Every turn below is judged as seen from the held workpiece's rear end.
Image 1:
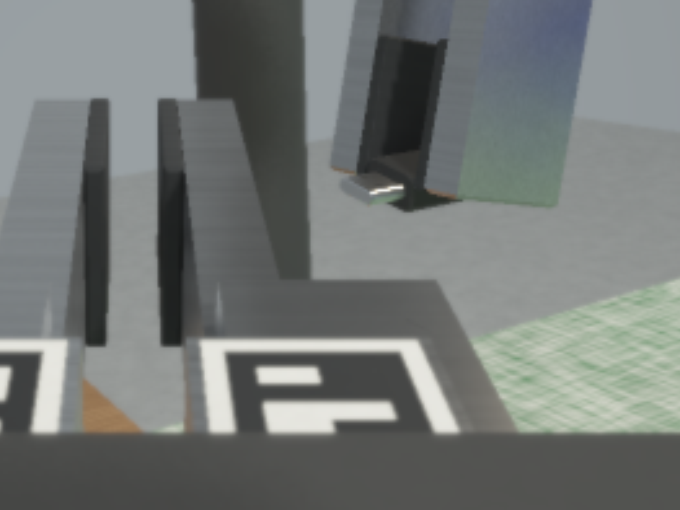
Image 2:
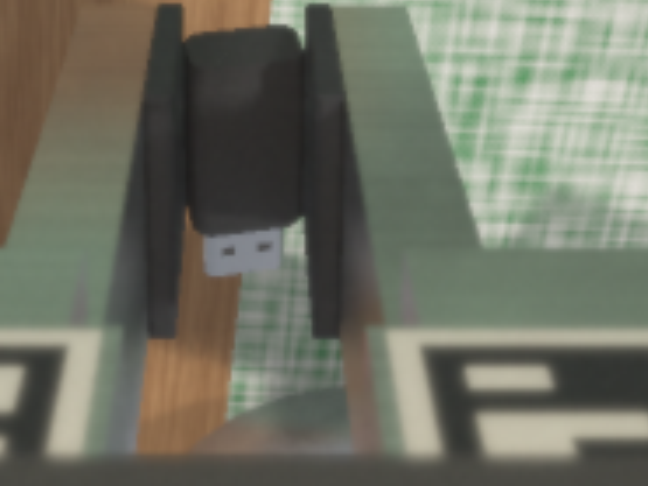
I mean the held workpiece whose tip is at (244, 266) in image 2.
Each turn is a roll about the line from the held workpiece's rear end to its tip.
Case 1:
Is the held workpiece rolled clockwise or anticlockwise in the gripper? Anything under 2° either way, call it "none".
Anticlockwise
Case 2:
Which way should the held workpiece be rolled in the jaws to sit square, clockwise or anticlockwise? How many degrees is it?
Clockwise, 11°
